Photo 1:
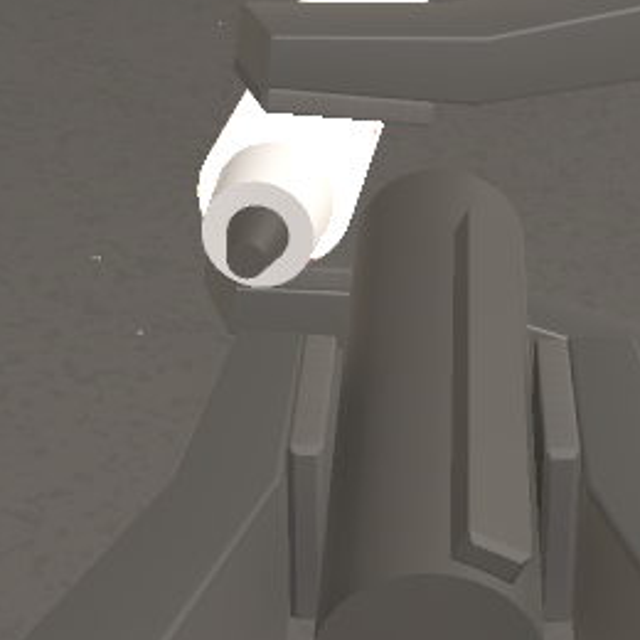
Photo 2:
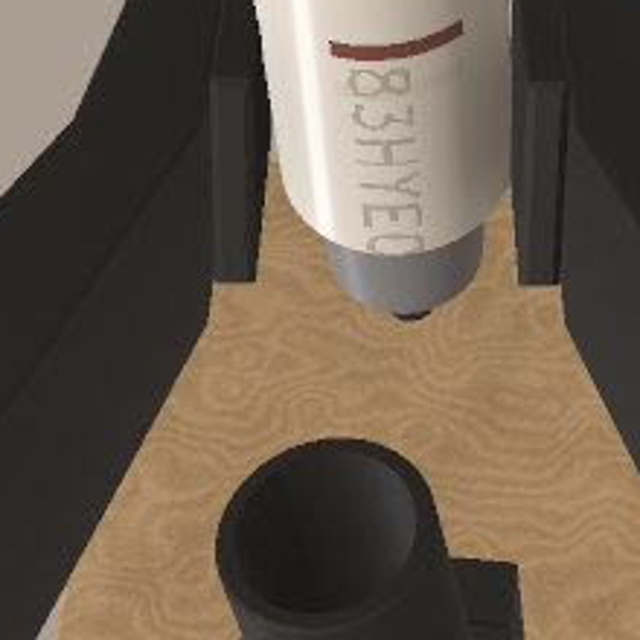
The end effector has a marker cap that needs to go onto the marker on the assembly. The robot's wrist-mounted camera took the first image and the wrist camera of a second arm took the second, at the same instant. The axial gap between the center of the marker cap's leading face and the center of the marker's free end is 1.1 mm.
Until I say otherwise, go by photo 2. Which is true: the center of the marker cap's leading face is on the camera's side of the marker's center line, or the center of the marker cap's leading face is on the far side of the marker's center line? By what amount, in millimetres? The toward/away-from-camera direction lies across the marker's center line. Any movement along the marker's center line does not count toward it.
15.7 mm to the camera's side

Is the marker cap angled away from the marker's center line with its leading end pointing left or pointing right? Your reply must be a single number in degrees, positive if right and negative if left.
-6

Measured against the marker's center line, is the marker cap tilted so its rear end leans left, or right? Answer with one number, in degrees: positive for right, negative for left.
6

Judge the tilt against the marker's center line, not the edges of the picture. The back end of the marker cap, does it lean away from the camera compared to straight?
No

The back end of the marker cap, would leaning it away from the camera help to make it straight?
Yes

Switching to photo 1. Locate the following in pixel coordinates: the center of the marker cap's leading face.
[439, 242]

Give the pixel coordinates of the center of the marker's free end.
[245, 260]

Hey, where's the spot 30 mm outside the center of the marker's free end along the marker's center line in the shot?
[175, 413]

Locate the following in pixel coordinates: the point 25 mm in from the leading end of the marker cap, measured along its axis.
[435, 401]

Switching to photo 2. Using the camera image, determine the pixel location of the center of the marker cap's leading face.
[324, 530]

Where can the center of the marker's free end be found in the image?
[411, 300]

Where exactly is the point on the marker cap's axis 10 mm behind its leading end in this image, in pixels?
[352, 613]

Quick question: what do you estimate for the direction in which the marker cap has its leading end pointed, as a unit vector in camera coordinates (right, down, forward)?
[-0.15, -0.74, -0.65]

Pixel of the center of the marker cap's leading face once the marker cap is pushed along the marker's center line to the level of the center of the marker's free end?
[323, 522]

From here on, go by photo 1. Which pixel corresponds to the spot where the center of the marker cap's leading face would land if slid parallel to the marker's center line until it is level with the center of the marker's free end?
[440, 238]

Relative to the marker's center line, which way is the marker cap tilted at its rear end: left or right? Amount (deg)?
6° right

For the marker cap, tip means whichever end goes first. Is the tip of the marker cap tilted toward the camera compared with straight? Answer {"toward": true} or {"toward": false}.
{"toward": true}
